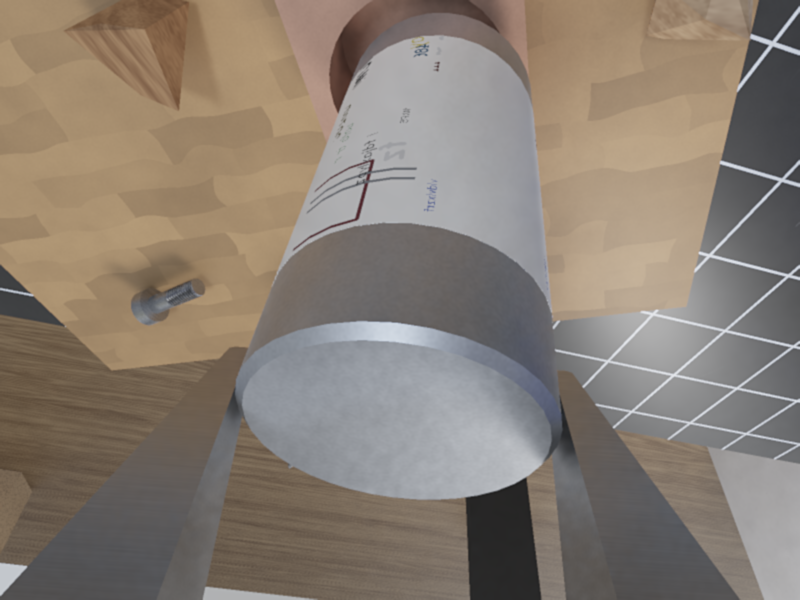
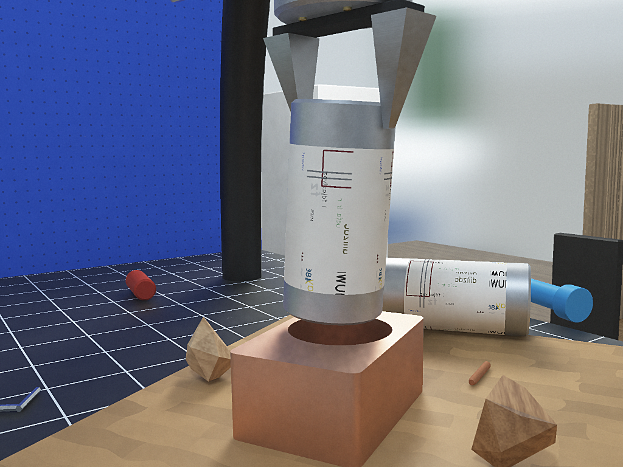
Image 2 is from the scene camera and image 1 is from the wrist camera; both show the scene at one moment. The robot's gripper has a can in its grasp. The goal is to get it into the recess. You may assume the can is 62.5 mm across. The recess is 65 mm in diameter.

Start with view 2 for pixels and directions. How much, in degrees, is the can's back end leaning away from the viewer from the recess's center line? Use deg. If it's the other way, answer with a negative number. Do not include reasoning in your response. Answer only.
-3

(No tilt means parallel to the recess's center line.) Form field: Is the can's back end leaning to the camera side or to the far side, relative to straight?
The back end leans 3° to the camera side.

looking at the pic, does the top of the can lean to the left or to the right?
right

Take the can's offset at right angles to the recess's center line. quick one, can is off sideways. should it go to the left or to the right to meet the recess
to the right

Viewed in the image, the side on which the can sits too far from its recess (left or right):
Left

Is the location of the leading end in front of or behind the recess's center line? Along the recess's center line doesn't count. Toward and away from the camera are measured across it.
behind

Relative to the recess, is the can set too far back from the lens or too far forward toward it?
Too far back from the lens, 6.0 mm.
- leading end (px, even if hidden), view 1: [439, 105]
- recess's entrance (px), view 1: [419, 86]
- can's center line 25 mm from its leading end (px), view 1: [434, 144]
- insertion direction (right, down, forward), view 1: [0.04, -0.74, 0.68]
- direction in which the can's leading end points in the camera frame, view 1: [0.12, -0.73, 0.67]
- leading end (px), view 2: [332, 309]
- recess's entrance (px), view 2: [339, 328]
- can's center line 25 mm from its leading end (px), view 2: [334, 271]
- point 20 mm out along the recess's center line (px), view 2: [339, 297]
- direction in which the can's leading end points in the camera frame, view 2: [-0.05, 0.98, 0.19]
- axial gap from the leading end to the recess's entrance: 10.3 mm
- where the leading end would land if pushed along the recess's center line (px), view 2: [332, 325]
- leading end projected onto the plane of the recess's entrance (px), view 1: [439, 91]

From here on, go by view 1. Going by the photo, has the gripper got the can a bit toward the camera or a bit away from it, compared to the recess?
A bit away from the camera, 2.2 mm.

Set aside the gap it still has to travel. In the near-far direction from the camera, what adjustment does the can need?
Move it nearer the camera.
